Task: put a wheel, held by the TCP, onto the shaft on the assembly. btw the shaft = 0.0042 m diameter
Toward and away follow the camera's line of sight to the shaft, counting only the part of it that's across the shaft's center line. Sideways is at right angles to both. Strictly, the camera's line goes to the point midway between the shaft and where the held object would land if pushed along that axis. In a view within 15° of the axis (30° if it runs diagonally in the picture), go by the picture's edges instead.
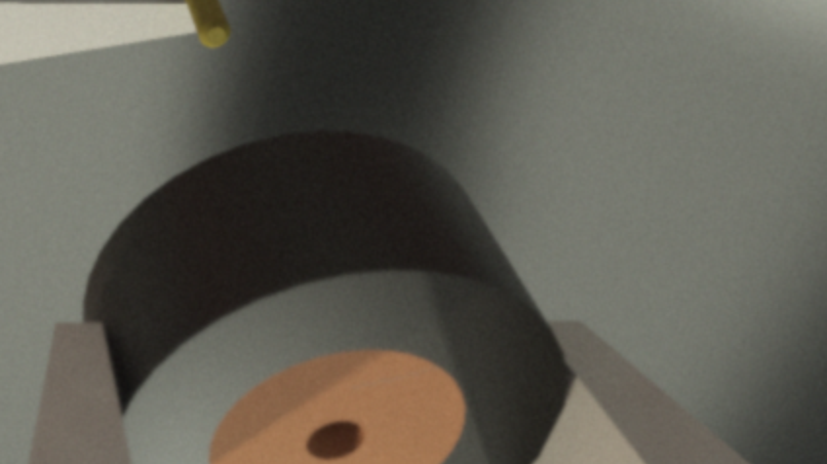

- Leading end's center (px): [277, 290]
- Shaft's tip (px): [216, 36]
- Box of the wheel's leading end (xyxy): [81, 126, 477, 422]
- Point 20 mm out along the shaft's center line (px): [247, 117]
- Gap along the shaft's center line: 52 mm
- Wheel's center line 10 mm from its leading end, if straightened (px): [301, 360]
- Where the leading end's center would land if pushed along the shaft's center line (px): [188, 37]
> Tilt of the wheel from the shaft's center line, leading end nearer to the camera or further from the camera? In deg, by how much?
2° nearer
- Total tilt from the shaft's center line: 3°
